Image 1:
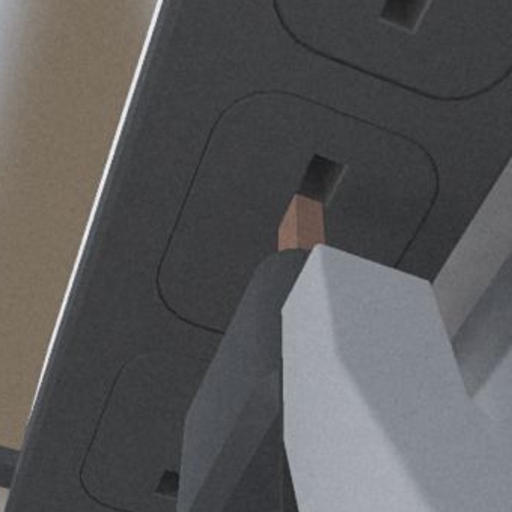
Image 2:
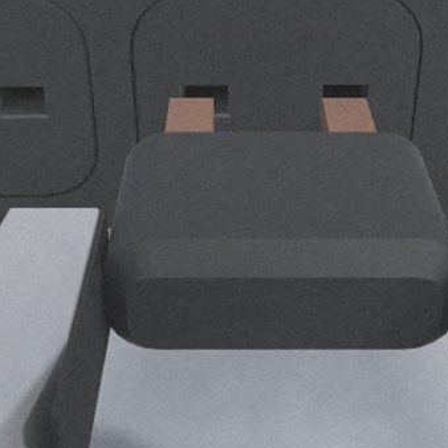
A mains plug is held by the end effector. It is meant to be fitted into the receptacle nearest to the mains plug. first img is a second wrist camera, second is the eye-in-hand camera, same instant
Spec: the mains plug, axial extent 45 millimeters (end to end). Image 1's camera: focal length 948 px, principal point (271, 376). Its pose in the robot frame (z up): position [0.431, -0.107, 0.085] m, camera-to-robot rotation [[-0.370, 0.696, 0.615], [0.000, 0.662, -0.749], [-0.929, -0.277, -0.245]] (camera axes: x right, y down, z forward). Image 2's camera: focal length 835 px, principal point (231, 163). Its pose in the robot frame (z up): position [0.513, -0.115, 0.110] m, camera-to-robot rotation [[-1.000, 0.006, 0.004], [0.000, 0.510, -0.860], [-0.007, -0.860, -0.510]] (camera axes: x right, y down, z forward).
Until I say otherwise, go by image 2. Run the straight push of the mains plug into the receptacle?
Not yet. Shift the mains plug 1 mm to the right and 3 mm further from the camera. Then push it straight in.
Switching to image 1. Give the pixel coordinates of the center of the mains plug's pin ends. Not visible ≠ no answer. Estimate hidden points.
(270, 273)
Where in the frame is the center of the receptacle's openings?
(292, 238)
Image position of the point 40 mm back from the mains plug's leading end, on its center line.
(270, 469)
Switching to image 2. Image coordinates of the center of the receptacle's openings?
(275, 100)
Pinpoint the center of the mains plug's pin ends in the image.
(267, 109)
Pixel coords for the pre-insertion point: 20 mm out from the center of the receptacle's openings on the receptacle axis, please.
(281, 165)
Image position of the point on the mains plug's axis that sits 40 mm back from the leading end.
(281, 282)
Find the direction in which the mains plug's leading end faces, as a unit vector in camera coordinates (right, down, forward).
[0.00, -0.51, 0.86]
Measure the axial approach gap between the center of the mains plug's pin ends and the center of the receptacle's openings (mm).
9 mm
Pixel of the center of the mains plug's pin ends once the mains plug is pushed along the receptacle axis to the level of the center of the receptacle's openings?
(265, 83)
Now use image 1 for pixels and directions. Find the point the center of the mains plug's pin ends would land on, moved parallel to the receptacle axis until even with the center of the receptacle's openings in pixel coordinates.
(270, 240)
